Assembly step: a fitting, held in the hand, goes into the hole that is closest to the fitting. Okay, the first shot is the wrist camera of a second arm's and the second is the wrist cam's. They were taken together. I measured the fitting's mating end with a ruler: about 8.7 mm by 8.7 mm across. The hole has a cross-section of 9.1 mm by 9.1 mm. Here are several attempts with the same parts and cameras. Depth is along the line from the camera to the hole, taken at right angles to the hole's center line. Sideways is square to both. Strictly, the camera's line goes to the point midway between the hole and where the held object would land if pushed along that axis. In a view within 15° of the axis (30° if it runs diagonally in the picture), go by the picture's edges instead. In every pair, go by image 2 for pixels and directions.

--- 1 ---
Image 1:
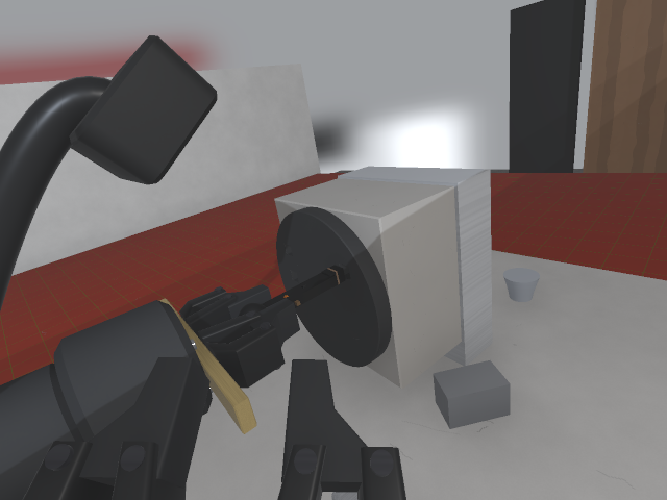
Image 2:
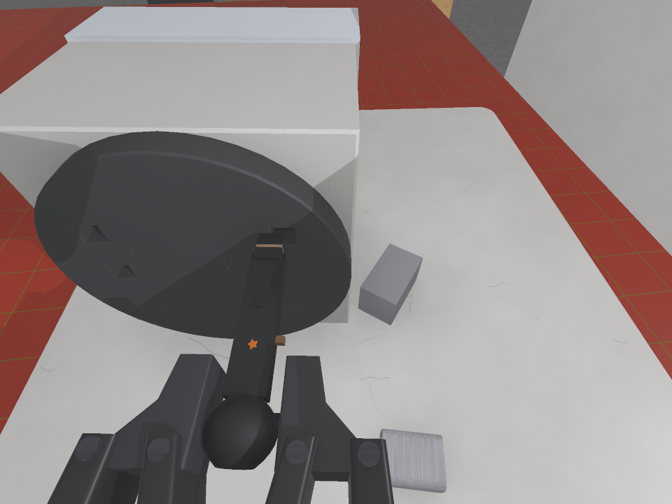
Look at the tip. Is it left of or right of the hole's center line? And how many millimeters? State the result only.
Left, 3.0 mm
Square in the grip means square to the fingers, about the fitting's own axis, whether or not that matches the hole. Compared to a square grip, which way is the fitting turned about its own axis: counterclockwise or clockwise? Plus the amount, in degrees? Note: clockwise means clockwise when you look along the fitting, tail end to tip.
0 degrees
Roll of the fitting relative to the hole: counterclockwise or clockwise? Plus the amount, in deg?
0 degrees
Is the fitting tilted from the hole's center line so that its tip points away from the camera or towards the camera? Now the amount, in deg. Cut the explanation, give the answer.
Towards, 2 degrees
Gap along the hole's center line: 1.2 mm

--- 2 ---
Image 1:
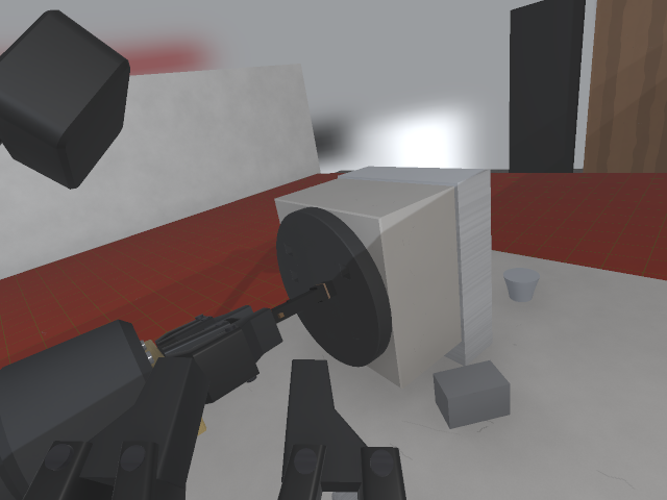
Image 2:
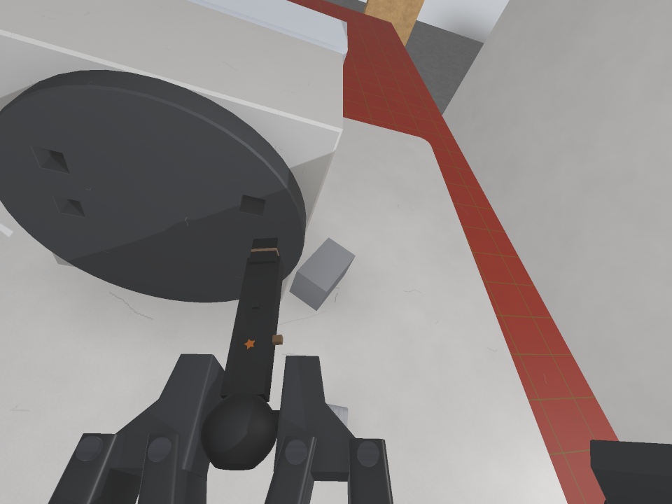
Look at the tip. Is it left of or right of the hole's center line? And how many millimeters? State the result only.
Right, 8.9 mm
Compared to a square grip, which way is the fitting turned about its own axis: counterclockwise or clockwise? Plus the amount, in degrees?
Counterclockwise, 4 degrees
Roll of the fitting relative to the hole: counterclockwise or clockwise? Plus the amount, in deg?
Counterclockwise, 21 degrees
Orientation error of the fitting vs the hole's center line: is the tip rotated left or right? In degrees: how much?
Left, 1 degree
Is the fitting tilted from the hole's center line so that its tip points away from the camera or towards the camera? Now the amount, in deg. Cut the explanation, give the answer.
Away, 1 degree
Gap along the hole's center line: 18.2 mm

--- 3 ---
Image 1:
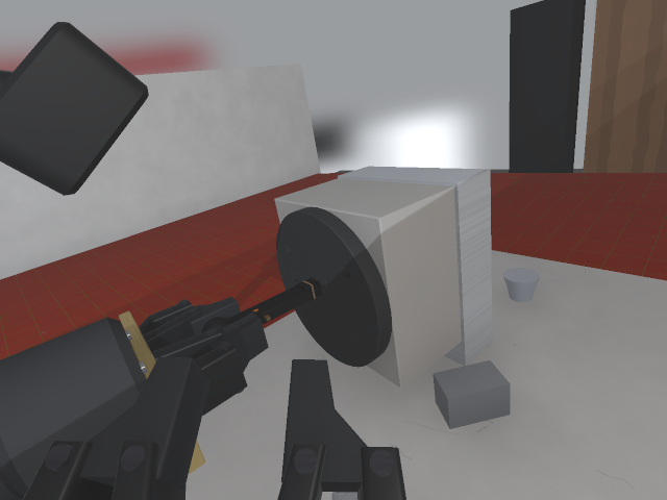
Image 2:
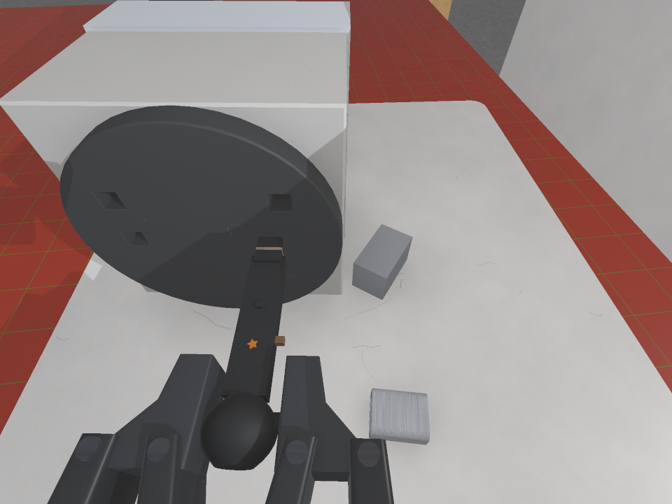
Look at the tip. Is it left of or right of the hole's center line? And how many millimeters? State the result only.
0.0 mm
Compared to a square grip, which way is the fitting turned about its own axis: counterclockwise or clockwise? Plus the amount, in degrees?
0 degrees
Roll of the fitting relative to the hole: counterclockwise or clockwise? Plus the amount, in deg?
0 degrees
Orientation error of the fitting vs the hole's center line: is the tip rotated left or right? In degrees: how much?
0 degrees
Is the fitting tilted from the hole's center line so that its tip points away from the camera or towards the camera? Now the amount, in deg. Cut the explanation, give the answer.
0 degrees
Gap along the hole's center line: 21.7 mm

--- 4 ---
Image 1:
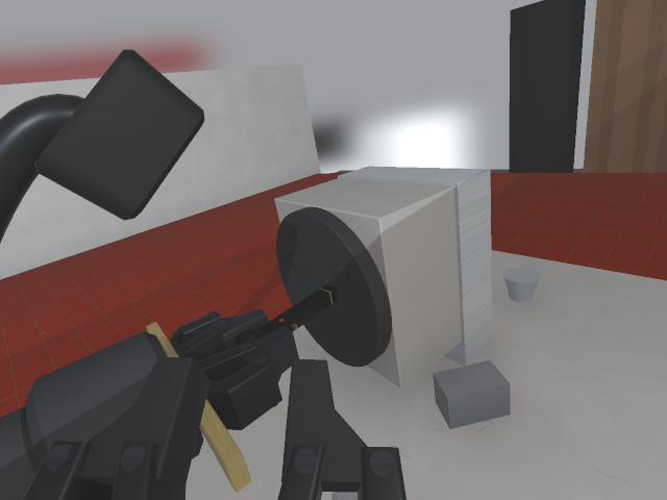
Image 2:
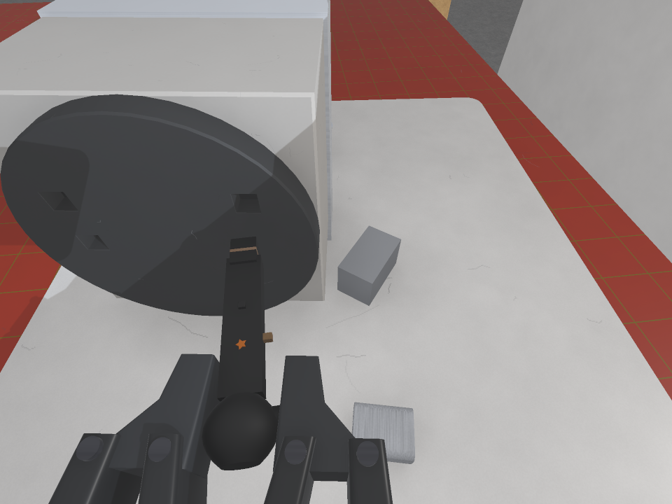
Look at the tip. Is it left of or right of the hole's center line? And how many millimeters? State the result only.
Right, 3.5 mm
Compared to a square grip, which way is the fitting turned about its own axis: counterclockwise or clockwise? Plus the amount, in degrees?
0 degrees
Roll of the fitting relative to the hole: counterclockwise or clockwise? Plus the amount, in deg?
0 degrees
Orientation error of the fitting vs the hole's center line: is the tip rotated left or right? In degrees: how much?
Left, 9 degrees
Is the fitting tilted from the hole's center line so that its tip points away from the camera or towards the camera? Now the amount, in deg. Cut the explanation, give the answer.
Away, 3 degrees
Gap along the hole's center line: 12.5 mm
